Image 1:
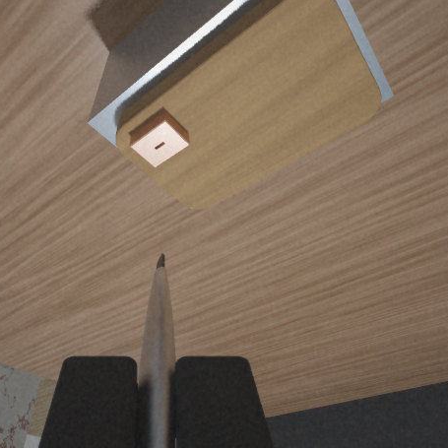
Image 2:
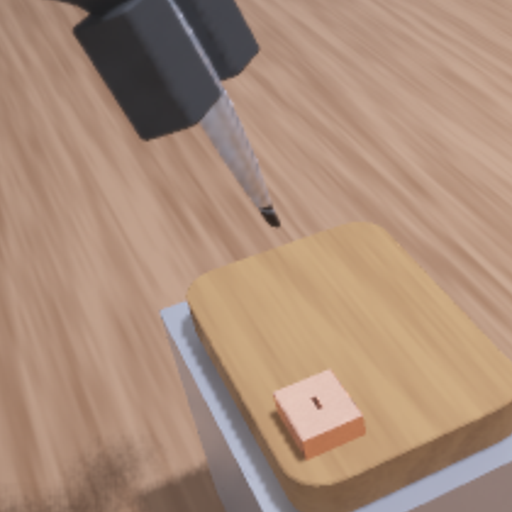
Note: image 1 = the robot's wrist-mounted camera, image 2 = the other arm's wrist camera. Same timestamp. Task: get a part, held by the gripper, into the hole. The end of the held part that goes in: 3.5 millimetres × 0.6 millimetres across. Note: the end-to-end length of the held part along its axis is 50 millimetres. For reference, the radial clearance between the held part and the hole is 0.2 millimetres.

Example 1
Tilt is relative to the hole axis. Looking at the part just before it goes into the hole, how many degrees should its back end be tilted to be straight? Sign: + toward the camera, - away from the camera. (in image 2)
+5°
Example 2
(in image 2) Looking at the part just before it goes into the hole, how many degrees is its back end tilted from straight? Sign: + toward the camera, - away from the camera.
-5°
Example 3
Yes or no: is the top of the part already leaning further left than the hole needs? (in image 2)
yes
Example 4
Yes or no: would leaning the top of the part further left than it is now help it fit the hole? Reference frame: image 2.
no
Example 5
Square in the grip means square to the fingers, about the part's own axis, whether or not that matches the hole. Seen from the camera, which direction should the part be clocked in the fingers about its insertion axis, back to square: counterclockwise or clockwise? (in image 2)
counterclockwise
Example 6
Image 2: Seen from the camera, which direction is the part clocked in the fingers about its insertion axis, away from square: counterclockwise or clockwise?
clockwise
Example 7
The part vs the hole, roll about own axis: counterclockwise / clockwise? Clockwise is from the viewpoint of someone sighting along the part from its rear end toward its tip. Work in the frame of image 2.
counterclockwise
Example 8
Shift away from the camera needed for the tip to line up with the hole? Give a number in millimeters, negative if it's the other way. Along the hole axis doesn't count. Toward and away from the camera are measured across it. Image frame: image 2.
-0.3
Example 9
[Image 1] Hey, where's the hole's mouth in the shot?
(159, 145)
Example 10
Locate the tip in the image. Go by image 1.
(160, 256)
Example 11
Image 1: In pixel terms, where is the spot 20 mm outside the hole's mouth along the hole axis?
(160, 187)
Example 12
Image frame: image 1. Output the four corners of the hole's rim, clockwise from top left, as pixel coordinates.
(154, 148), (163, 141), (165, 143), (156, 149)
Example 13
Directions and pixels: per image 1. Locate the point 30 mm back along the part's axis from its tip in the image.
(156, 401)
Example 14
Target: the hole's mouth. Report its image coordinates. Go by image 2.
(316, 402)
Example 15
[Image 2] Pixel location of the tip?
(275, 226)
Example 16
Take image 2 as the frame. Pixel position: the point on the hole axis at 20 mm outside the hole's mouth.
(301, 328)
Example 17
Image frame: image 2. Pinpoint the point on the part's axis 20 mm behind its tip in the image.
(224, 130)
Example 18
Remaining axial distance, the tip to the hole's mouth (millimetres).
43.8 mm
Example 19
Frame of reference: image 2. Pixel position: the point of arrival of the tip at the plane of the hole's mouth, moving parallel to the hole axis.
(311, 402)
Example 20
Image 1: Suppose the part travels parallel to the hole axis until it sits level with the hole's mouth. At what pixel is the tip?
(159, 143)
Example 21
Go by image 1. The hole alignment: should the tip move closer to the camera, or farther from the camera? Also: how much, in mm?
farther, 1.0 mm
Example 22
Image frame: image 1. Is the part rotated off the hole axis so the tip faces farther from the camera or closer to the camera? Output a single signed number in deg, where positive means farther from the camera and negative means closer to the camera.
15
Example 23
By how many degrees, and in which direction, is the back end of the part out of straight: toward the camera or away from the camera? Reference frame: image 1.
15°, toward the camera
